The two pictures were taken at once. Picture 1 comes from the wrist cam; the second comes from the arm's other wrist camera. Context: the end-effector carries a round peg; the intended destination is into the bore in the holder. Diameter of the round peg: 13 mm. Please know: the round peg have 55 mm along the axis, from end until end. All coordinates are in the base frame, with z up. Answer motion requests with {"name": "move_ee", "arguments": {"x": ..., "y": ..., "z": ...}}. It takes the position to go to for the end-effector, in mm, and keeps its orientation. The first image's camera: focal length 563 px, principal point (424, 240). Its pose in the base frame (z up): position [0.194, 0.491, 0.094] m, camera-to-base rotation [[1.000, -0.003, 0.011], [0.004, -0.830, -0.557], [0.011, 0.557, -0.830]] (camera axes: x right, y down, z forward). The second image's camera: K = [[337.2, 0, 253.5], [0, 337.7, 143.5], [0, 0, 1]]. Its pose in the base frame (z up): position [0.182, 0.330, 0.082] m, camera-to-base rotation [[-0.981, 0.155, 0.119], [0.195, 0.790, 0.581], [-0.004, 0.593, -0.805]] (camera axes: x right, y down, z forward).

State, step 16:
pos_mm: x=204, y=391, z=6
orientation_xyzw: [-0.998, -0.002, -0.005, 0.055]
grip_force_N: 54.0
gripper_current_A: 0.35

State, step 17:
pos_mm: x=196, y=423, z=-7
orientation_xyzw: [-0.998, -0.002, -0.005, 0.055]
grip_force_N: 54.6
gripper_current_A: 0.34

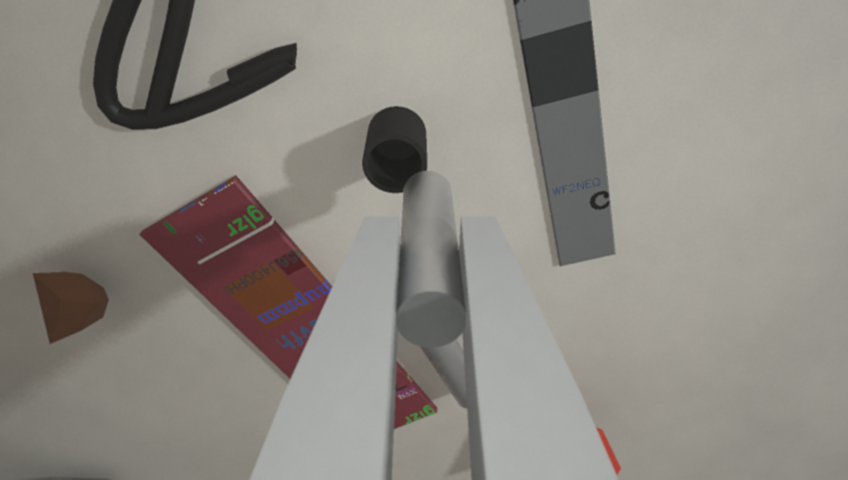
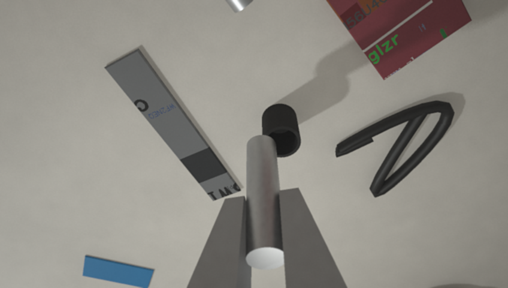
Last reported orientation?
[-0.998, -0.002, -0.005, 0.055]
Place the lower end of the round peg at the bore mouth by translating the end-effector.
{"name": "move_ee", "arguments": {"x": 187, "y": 428, "z": -14}}
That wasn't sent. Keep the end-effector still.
{"name": "move_ee", "arguments": {"x": 196, "y": 423, "z": -7}}
